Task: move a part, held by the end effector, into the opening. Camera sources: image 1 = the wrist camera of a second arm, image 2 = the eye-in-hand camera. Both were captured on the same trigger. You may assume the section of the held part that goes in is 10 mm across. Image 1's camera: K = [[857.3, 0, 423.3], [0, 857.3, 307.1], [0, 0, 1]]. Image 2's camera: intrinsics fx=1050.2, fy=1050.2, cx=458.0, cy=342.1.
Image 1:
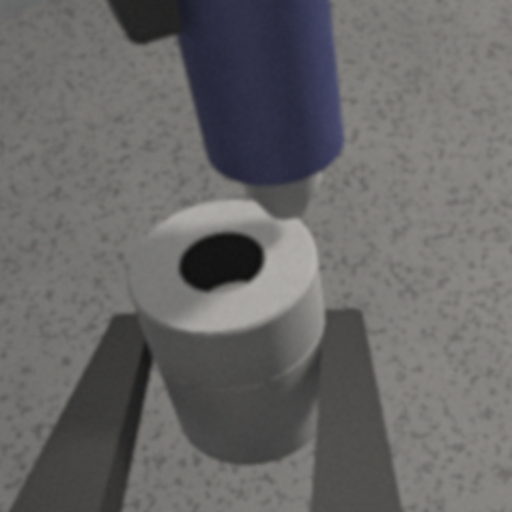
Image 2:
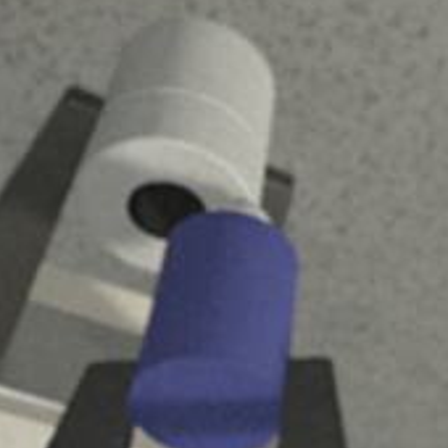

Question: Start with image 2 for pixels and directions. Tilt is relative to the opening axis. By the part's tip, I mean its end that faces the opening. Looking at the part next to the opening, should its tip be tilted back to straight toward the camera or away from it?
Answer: Its tip should be tilted back toward the camera.

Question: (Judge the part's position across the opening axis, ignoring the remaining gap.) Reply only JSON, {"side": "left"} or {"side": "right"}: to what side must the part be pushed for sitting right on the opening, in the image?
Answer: {"side": "left"}

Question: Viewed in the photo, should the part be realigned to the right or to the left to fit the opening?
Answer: Left

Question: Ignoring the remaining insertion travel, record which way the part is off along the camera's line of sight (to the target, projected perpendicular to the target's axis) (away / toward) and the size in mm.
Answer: Toward, 5.0 mm
